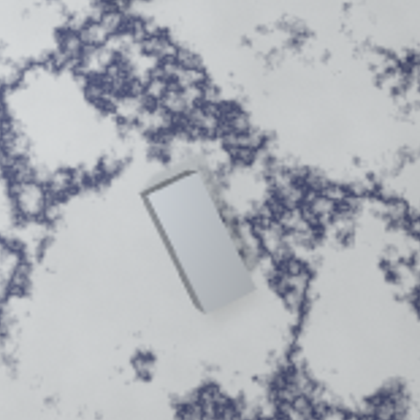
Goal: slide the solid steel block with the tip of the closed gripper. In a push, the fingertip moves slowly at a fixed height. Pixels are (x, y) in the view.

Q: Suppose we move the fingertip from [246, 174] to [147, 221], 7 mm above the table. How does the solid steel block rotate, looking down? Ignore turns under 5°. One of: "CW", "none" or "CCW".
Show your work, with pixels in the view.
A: In the view, it goes mostly left.
The center of mass is at [196, 239].
The push's line passes above the center of mass.
Pushing left, above the center of mass, turns it counterclockwise.
Answer: CCW
